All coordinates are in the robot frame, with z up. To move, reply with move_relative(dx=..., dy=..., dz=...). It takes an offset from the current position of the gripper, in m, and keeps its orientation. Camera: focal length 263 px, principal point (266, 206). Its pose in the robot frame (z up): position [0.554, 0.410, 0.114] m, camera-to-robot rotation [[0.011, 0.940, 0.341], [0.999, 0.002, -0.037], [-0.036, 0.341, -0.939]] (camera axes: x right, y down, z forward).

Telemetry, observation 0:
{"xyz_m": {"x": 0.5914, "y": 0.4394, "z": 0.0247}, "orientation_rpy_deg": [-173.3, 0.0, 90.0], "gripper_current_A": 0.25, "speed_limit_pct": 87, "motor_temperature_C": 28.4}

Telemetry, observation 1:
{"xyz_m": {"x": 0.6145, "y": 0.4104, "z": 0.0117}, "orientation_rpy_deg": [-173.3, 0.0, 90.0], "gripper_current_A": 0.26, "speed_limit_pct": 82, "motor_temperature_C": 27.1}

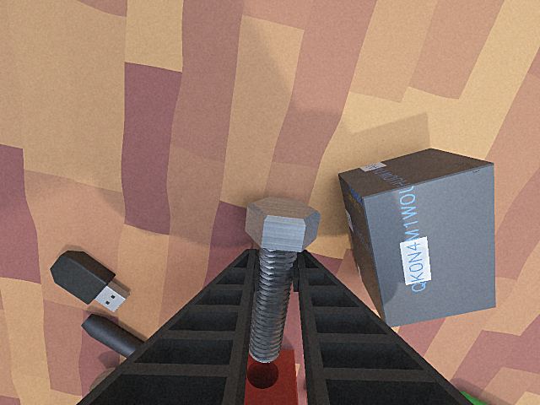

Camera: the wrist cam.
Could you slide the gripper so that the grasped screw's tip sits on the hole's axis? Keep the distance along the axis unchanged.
move_relative(dx=0.0000, dy=-0.0011, dz=-0.0031)
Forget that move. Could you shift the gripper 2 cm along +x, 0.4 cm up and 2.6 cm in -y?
move_relative(dx=0.0200, dy=-0.0260, dz=0.0040)
